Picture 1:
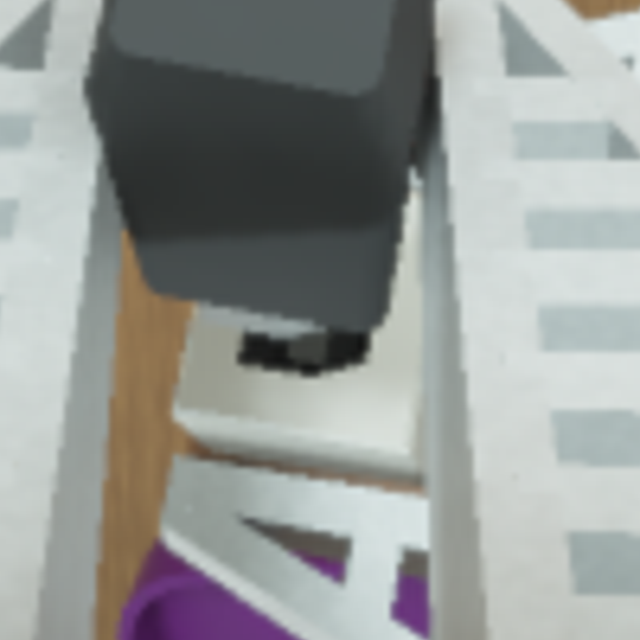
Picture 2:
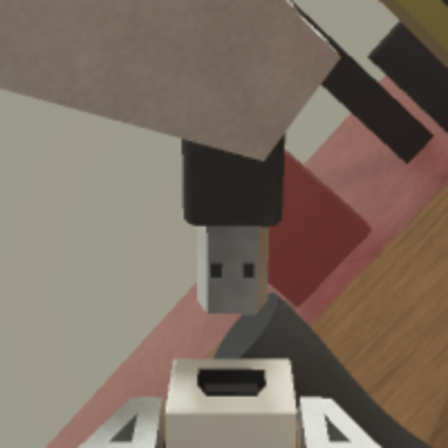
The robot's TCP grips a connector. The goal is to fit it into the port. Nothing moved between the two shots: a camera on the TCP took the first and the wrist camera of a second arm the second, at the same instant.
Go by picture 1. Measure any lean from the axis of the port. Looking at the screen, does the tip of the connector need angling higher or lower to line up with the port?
Lower

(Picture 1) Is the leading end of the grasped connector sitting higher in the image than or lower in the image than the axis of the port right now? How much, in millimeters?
0.0 mm

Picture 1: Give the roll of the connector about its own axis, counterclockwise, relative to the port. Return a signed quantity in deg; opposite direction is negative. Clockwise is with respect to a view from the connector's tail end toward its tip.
0

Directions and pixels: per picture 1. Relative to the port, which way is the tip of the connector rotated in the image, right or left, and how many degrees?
Left, 8 degrees

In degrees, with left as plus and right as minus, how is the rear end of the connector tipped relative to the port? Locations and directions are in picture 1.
-8°
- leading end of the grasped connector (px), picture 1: (283, 262)
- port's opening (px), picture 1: (312, 303)
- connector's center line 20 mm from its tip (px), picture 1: (277, 178)
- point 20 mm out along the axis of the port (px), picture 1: (253, 220)
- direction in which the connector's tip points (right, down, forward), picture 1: [-0.02, 0.42, 0.91]
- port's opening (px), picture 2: (231, 382)
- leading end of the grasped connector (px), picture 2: (232, 299)
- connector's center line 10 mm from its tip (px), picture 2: (232, 220)
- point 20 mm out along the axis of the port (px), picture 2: (233, 221)
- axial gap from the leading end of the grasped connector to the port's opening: 10.7 mm
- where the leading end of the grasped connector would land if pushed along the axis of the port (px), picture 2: (231, 382)
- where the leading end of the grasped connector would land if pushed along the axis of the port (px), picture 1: (313, 303)
